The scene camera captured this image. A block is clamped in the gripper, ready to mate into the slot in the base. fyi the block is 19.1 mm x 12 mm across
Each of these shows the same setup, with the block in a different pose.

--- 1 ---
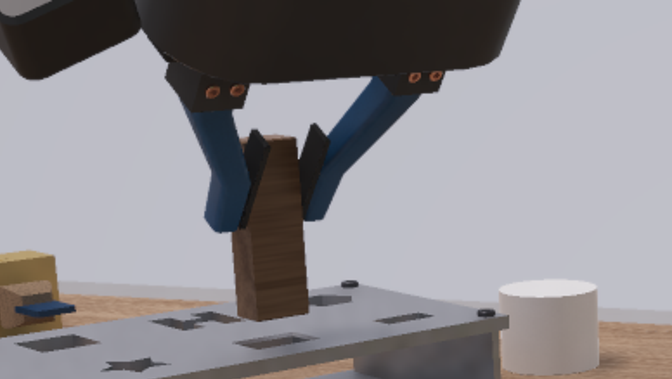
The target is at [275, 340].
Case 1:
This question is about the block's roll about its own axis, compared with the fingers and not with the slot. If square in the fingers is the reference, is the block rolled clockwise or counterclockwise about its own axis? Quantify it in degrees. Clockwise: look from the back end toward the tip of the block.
0.0°
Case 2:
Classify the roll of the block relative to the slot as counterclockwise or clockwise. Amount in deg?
0.0°
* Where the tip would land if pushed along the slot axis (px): [275, 340]

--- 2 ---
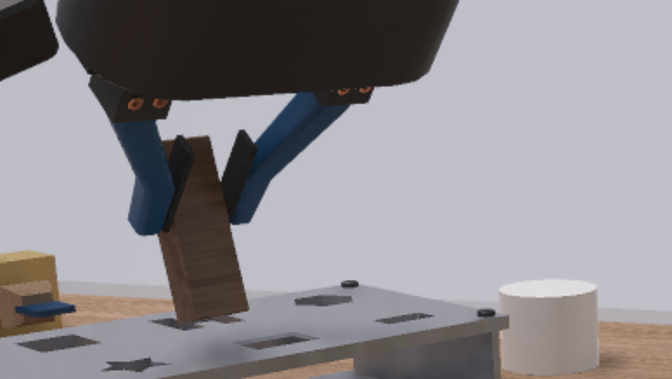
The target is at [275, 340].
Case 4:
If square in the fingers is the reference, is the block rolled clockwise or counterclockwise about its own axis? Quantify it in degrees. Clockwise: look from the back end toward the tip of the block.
Counterclockwise, 1.4°
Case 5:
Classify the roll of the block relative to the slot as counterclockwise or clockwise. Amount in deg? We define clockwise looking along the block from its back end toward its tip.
Counterclockwise, 1.6°
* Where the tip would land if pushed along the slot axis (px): [216, 343]

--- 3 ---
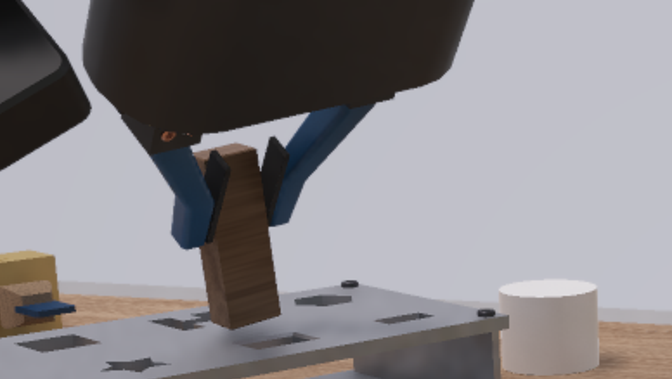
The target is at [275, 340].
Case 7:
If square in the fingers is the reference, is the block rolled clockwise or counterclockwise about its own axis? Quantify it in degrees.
0.0°
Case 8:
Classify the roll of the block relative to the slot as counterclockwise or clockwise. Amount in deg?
0.0°
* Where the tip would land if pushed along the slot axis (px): [247, 331]

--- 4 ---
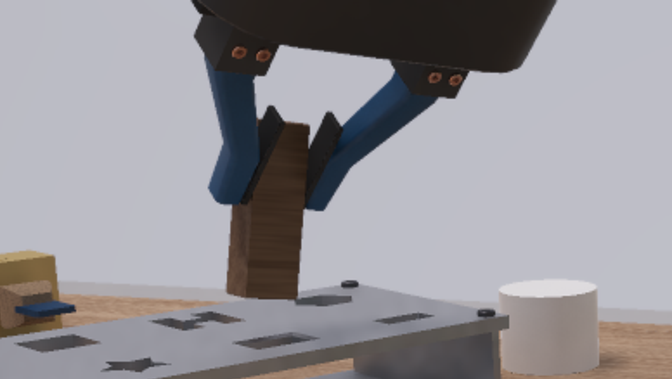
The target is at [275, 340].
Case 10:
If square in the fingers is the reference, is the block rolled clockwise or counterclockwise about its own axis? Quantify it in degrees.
0.0°
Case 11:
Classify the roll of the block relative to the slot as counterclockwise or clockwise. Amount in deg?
0.0°
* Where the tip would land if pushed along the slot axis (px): [264, 337]

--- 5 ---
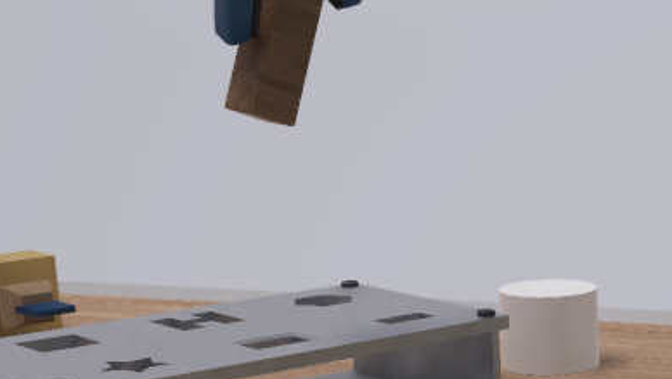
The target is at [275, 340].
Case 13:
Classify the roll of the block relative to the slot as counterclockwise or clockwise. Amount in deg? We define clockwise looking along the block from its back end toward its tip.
Counterclockwise, 13.5°
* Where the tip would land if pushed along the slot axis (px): [276, 340]

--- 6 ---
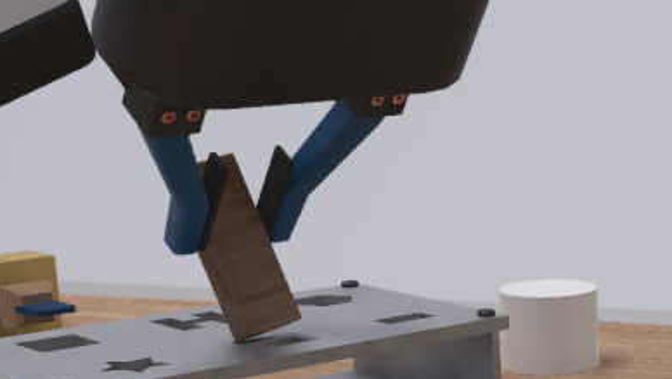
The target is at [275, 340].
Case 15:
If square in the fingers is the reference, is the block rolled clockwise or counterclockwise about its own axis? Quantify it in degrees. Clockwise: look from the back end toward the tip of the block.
Clockwise, 1.6°
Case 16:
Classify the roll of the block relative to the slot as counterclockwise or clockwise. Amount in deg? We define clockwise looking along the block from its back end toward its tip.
0.0°
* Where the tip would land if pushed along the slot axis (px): [270, 341]
